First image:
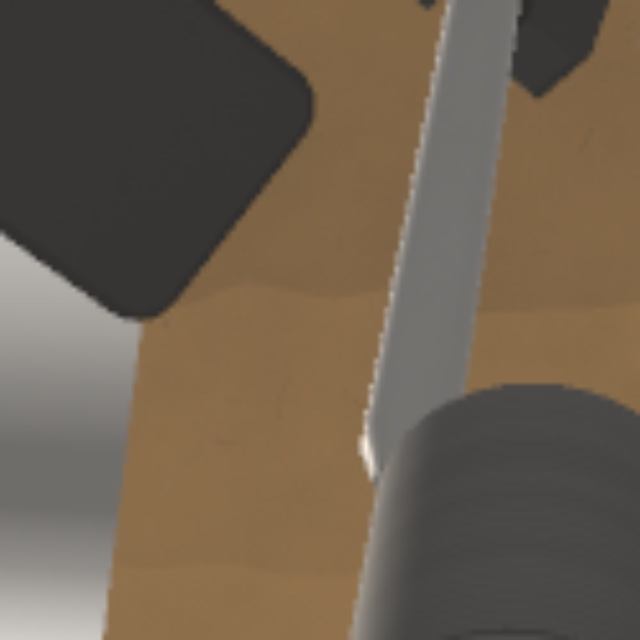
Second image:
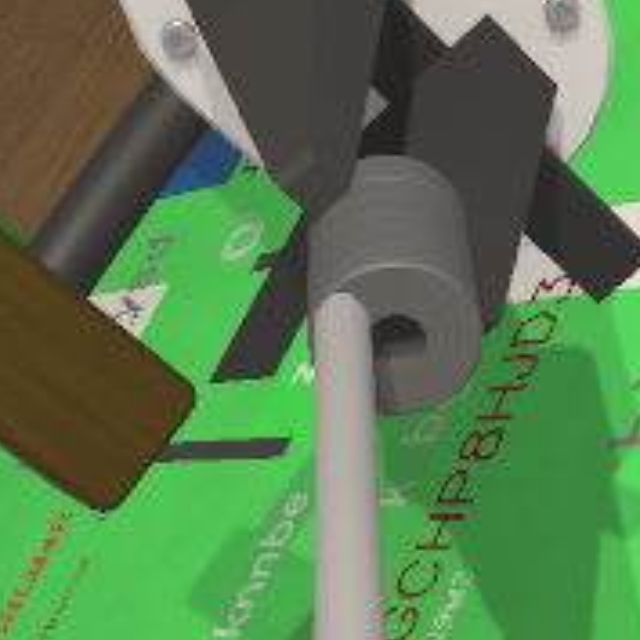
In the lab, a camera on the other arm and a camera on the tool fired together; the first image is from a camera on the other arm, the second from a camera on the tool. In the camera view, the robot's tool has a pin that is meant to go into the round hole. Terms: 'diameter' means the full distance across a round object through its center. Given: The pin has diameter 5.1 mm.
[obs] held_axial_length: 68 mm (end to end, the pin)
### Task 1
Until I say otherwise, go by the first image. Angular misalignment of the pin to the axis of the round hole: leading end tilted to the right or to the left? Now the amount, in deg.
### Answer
0°
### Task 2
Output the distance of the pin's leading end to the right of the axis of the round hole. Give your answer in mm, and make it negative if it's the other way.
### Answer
-7.2
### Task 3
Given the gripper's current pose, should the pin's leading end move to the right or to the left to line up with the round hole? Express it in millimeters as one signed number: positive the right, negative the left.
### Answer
7.2
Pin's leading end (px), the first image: [403, 482]
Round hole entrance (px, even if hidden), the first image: [538, 513]
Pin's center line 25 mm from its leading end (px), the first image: [444, 237]
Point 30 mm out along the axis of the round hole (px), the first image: [566, 218]
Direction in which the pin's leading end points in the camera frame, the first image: [0.01, 0.54, -0.84]
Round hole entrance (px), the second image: [396, 342]
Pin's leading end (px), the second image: [341, 307]
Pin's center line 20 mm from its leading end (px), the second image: [344, 419]
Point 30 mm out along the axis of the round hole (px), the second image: [410, 519]
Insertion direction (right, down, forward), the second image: [-0.09, -0.52, 0.85]
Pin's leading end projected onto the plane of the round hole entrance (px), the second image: [341, 294]
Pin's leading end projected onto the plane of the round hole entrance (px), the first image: [397, 512]
